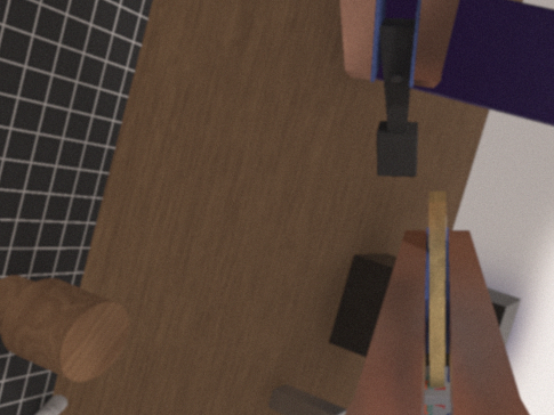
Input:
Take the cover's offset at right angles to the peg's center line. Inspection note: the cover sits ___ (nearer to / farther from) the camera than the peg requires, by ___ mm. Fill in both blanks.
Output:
Farther from, 7 mm

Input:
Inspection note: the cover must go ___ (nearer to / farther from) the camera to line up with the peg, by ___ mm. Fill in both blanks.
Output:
Nearer to, 7 mm

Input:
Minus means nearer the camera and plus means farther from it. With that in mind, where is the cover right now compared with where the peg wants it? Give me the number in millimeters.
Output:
+7 mm

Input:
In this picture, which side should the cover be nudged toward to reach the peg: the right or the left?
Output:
It should be nudged toward the right.

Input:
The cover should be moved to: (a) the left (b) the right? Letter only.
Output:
b

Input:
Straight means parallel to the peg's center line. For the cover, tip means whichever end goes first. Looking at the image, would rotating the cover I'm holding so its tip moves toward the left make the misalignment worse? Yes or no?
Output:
Yes

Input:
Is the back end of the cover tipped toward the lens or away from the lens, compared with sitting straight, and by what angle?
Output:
Away from the lens, 3°

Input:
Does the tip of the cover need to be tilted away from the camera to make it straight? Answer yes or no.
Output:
yes
